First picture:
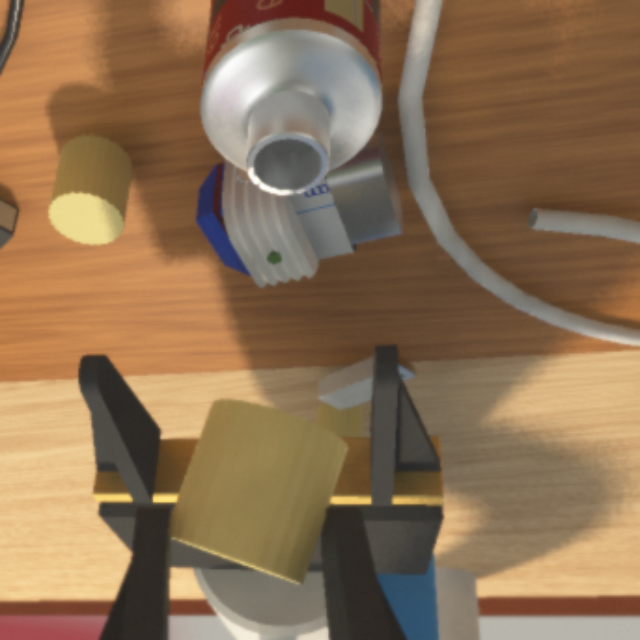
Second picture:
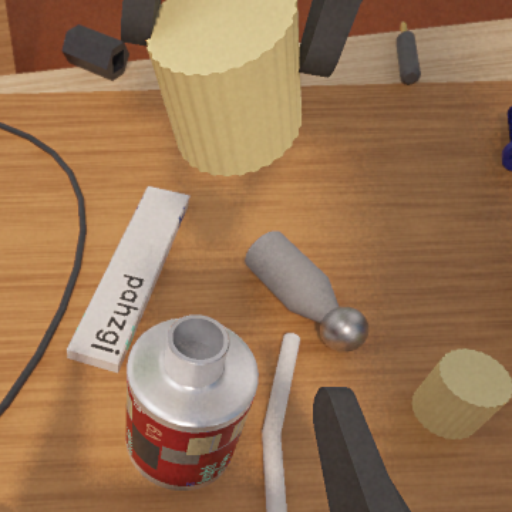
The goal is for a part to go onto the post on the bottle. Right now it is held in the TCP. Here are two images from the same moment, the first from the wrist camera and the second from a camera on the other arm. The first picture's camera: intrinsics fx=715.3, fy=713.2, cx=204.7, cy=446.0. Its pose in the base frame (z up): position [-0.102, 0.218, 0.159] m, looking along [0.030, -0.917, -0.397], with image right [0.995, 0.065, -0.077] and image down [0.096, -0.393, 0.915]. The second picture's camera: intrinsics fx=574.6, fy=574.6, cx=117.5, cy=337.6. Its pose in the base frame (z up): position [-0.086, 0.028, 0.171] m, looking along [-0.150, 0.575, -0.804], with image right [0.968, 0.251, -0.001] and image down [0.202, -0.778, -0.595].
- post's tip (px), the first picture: (287, 165)
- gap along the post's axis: 57 mm
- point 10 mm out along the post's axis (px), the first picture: (285, 207)
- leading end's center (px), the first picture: (279, 426)
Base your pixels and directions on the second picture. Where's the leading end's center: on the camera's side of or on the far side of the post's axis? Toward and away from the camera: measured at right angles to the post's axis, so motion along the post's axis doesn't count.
far side
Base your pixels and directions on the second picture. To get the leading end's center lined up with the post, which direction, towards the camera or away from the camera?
towards
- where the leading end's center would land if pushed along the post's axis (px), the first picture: (290, 148)
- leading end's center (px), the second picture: (237, 126)
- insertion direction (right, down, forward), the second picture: [0.00, 0.59, 0.80]
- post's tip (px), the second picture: (198, 338)
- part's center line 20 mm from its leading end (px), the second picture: (219, 26)
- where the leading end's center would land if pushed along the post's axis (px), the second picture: (200, 325)
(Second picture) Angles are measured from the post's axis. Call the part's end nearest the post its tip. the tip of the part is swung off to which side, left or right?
right
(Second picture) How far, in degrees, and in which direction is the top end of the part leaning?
15° to the left
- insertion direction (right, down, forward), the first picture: [0.08, -0.91, 0.40]
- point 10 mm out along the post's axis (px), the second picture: (203, 313)
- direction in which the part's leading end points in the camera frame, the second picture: [0.31, 0.41, 0.86]
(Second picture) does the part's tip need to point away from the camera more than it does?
no
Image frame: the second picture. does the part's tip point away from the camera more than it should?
yes
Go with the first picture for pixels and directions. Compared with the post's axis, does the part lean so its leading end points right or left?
right
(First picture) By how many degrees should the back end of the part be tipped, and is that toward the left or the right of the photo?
16°, toward the right.
